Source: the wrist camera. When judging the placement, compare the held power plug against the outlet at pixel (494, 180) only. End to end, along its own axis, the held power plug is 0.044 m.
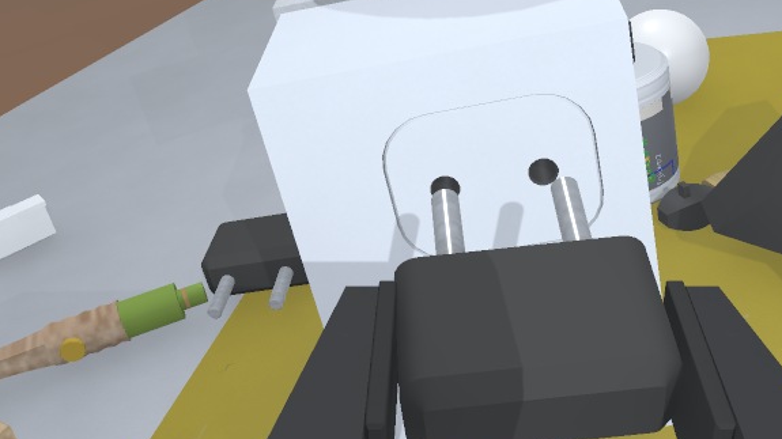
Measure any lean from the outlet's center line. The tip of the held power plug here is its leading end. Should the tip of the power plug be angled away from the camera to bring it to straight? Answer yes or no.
yes
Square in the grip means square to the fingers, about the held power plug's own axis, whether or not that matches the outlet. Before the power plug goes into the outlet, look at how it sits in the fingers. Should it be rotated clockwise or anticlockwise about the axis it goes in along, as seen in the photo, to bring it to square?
It should be rotated clockwise.
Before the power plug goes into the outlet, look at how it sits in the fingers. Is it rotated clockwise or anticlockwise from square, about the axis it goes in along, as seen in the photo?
It's rotated anticlockwise from square.
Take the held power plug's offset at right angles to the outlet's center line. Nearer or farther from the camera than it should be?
nearer
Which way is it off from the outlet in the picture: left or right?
Right
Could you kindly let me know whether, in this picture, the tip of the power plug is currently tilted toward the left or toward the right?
The tip is tilted toward the left.
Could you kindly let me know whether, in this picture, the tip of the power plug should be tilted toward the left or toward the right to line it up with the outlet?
The tip should be tilted toward the right.
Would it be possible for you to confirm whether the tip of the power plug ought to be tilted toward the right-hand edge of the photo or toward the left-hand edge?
It ought to be tilted toward the right-hand edge.
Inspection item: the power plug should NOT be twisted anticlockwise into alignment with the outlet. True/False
False
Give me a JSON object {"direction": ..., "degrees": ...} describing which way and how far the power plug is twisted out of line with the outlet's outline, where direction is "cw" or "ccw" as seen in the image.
{"direction": "cw", "degrees": 7}
